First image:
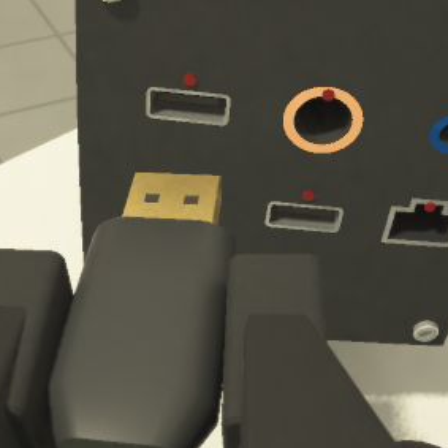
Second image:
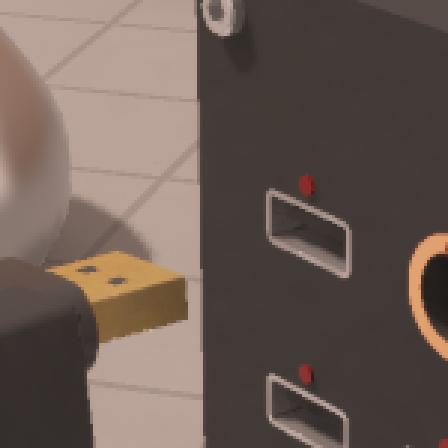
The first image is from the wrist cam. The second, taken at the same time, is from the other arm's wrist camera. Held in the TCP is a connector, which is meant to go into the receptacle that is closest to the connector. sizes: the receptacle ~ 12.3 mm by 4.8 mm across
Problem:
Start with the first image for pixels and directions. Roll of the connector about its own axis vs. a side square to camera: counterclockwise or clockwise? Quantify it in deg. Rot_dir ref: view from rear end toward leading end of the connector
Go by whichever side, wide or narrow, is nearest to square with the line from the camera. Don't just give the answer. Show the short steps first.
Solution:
Across its leading end, its midline runs from (136, 183) to (221, 187)
Square to the camera, that would run from (137, 175) to (220, 195)
So it's rolled about 14° counterclockwise
Answer: 14° counterclockwise
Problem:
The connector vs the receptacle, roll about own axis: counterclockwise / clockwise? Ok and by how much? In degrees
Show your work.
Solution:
Across its leading end, its midline runs from (136, 183) to (221, 187)
Matched to the receptacle, that would run from (136, 179) to (221, 191)
So it's rolled about 7° counterclockwise
Answer: 7° counterclockwise
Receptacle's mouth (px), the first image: (187, 106)
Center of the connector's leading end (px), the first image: (178, 185)
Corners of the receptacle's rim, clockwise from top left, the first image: (150, 89), (227, 98), (224, 122), (149, 114)
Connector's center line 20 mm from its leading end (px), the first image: (155, 288)
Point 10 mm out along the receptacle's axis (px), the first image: (181, 143)
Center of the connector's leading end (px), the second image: (153, 283)
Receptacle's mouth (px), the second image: (308, 232)
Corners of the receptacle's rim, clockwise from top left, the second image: (270, 193), (347, 228), (346, 272), (270, 237)
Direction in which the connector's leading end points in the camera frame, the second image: [0.81, -0.27, 0.53]
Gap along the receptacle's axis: 20.0 mm
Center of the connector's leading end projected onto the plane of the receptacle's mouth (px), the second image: (312, 234)
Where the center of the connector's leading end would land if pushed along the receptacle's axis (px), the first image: (192, 106)
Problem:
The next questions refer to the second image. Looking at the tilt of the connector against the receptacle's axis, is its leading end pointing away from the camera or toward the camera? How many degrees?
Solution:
2° toward
